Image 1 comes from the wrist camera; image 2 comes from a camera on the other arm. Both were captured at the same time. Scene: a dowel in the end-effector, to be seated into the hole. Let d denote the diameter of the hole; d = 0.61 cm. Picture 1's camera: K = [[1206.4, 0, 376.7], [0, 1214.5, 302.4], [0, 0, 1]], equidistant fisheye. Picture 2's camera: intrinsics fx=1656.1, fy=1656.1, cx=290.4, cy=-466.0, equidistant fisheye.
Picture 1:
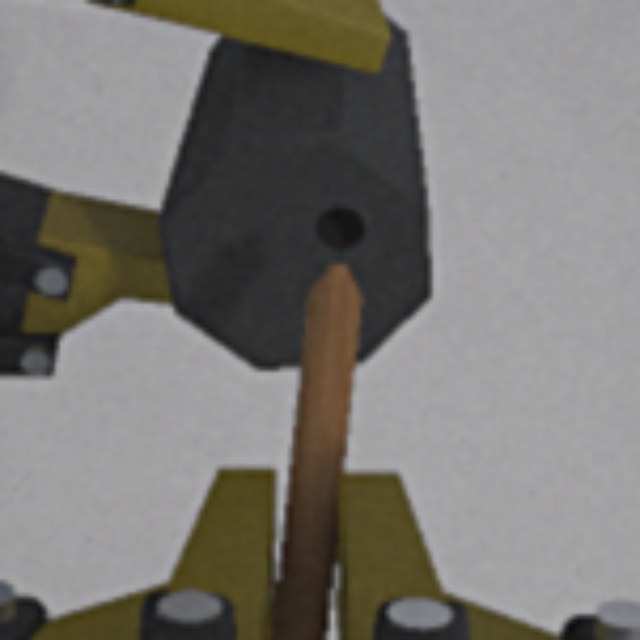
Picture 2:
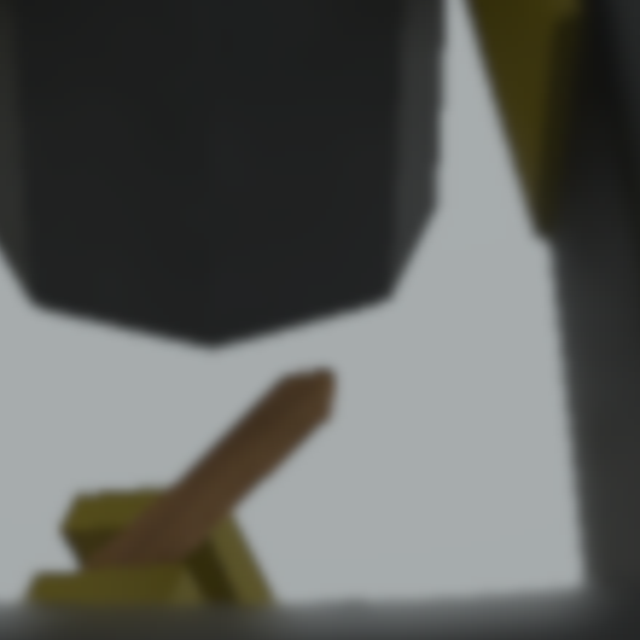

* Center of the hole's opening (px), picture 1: (340, 229)
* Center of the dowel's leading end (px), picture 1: (338, 267)
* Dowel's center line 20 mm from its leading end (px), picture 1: (319, 444)
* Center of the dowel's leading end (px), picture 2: (330, 373)
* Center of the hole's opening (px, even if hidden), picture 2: (281, 201)
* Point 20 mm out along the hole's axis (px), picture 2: (279, 392)
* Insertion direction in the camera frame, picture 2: [0.01, -0.99, -0.14]
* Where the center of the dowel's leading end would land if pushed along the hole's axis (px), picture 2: (335, 208)
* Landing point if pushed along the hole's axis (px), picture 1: (340, 196)

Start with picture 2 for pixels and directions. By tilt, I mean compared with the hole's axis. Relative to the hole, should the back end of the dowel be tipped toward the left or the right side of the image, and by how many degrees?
Toward the right side, 35 degrees

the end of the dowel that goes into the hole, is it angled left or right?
right

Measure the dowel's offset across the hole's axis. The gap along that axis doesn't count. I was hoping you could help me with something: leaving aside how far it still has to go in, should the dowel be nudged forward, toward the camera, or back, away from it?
back

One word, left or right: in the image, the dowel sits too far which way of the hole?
right

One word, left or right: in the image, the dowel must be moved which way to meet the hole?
left

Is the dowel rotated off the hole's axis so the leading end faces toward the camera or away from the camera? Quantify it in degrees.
3° toward
